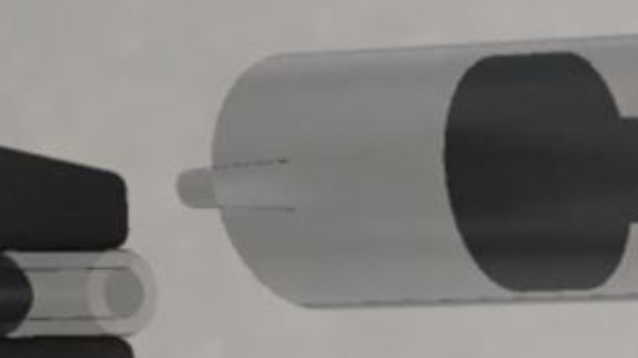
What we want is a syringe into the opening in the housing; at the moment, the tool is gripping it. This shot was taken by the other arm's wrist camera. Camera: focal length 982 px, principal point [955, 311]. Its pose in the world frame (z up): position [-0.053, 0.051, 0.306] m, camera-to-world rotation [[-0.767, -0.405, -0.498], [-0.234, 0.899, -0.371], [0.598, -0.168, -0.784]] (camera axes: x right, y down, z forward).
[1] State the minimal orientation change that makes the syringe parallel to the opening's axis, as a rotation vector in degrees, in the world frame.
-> [3, -8, 1]
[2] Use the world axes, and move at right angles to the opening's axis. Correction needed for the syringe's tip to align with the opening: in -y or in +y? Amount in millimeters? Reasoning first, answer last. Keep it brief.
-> Move down in the image ≈ 9.3 mm, along [-0.45, 0.86, -0.22]
Move away from the camera ≈ 2.4 mm, along [-0.42, -0.43, -0.80]
y: 9.3 × 0.86 + 2.4 × -0.43 = 7.0 mm
So: 7.0 mm +y
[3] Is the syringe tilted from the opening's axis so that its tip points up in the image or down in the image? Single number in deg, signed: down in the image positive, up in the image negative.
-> 1
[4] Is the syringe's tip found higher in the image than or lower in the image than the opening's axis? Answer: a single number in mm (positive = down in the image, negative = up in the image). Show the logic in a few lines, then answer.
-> Tip at [193, 188], opening at [124, 292]
Gap along the axis ≈ 8.4 mm
Pushed straight in, it lands at [94, 189]
Its miss has a component of 103.8 px up in the image
Scale that way ≈ 11.16 px/mm
Offset = 103.8 / 11.16 = 9.3 mm
So: -9.3
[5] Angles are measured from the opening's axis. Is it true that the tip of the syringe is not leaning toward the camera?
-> Yes
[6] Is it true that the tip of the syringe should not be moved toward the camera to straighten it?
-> No
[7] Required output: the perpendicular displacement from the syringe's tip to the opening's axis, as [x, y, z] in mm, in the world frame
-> [-5.2, 7.0, -4.0]
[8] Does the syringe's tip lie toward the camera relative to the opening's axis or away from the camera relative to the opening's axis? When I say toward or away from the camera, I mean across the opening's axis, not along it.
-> Toward
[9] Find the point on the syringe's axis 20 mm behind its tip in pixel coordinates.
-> [404, 180]
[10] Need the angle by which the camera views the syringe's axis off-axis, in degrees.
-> 47
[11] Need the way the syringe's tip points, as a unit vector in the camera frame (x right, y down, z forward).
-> [-0.99, 0.03, 0.10]
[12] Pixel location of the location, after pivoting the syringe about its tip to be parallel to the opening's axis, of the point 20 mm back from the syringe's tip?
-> [423, 186]
